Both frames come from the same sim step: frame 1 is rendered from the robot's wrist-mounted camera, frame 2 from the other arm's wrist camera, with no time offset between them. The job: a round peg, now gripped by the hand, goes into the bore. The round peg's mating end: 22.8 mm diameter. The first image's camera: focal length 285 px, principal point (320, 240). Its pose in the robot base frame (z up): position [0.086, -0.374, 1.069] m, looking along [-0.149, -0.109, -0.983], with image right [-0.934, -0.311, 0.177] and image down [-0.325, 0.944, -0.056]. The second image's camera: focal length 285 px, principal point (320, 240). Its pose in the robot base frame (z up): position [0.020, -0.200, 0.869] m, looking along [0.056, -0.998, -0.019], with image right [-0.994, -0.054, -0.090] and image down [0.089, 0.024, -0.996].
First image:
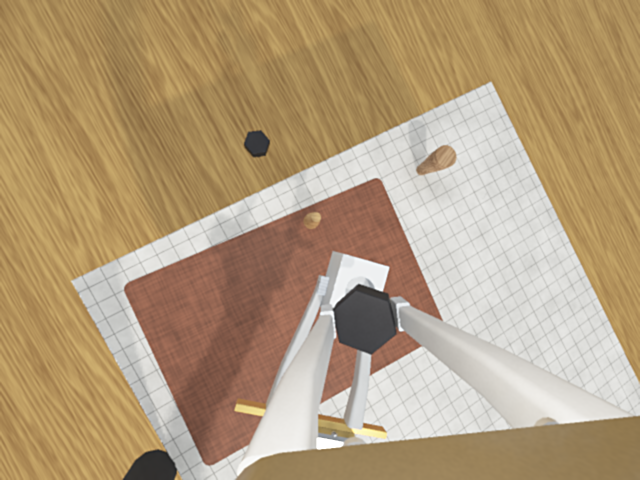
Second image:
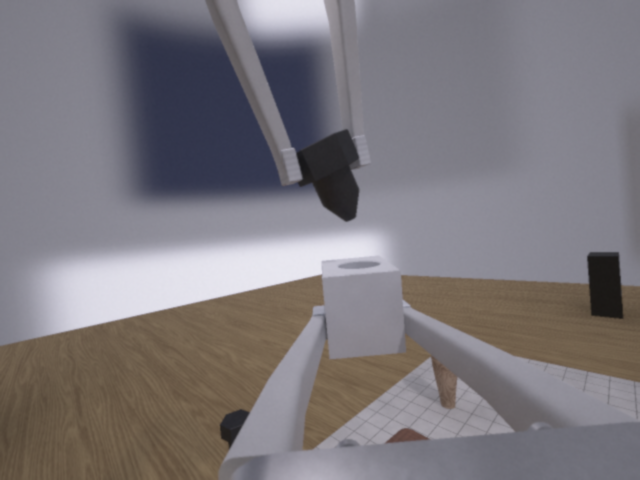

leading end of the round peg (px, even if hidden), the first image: (368, 300)
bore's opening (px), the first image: (360, 292)
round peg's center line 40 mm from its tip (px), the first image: (364, 319)
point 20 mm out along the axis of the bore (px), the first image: (368, 297)
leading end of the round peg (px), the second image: (350, 219)
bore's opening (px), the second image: (358, 264)
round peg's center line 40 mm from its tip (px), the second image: (321, 154)
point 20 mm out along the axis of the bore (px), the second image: (356, 230)
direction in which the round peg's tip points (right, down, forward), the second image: [0.43, 0.87, 0.24]
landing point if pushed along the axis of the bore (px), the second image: (354, 264)
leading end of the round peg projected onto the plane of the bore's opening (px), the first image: (357, 292)

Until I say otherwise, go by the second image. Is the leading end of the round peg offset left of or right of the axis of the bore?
left

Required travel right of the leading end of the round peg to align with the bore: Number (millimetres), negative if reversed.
2.5

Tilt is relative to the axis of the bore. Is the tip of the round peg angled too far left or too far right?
Too far right

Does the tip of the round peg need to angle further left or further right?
Further left

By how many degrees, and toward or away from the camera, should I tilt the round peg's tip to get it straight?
12 degrees, toward the camera.
